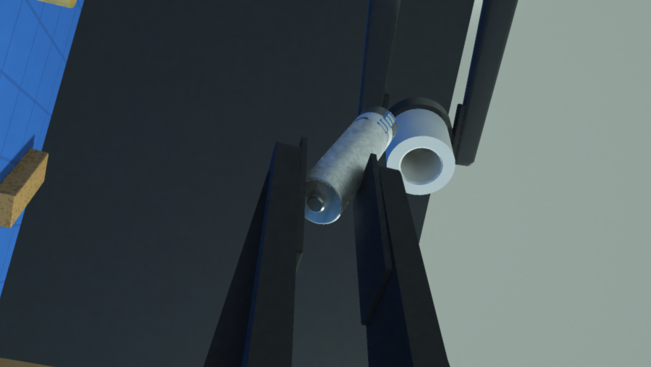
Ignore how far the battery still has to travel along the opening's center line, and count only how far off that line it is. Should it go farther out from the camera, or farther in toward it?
Farther out from the camera, 23 mm.

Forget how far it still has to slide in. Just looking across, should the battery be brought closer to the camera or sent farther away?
farther away

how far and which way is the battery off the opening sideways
11 mm left

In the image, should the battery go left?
No

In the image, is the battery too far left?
Yes

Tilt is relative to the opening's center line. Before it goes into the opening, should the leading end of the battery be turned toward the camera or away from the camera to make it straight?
toward

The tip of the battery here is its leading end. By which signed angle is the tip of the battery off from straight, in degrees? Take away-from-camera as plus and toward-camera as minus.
+7.6°

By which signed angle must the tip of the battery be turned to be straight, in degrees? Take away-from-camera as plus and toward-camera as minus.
-7.6°

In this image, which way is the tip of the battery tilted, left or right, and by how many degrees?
Right, 15.9 degrees
